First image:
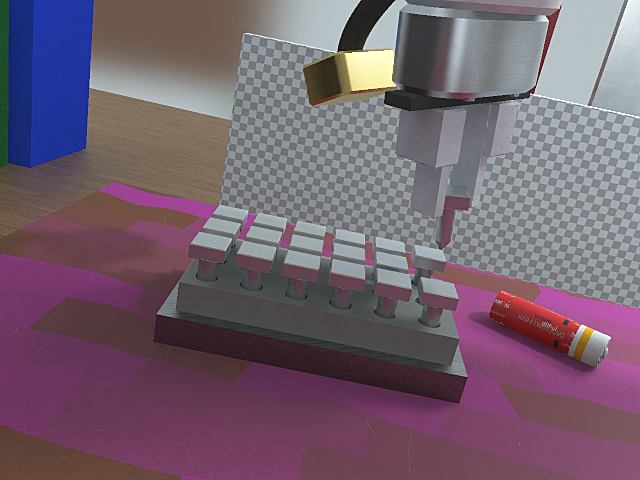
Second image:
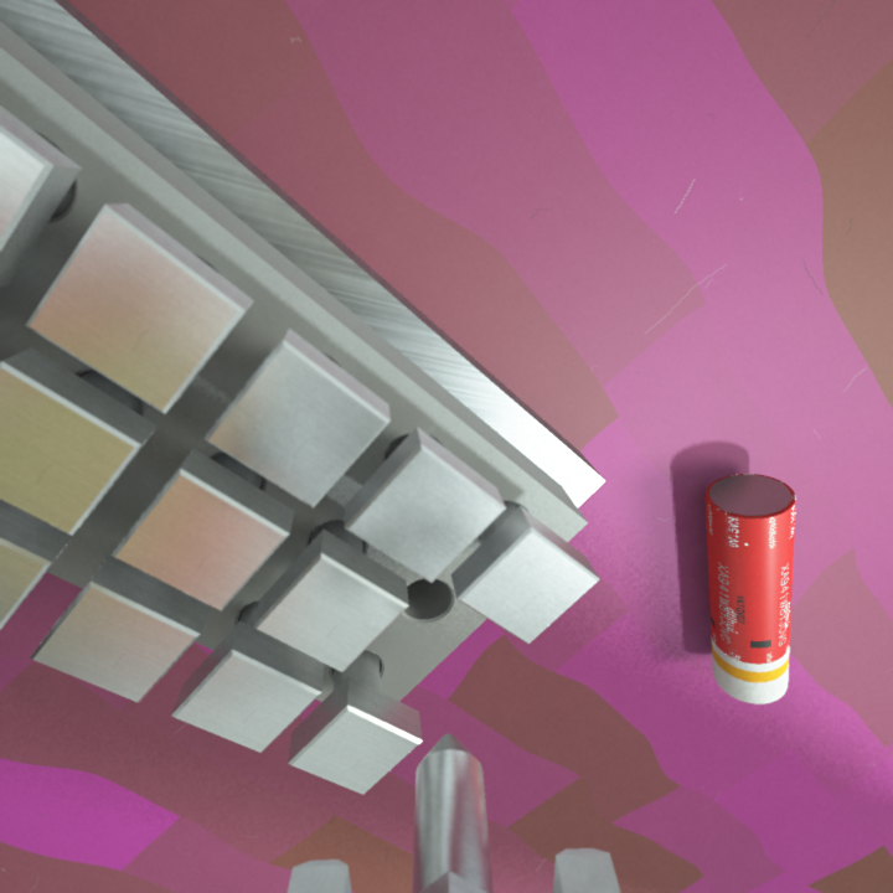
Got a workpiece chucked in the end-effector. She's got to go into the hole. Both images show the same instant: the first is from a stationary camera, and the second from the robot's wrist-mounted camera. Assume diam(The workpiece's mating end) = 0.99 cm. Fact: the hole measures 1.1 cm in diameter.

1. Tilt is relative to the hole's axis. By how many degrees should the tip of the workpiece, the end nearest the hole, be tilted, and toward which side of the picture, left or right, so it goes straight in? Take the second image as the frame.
6.6° to the left
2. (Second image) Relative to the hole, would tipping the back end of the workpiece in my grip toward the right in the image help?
Yes
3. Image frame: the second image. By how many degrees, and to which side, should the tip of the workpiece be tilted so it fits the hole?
6.6° to the left
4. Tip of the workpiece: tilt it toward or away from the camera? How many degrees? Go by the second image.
Toward, 3.1°
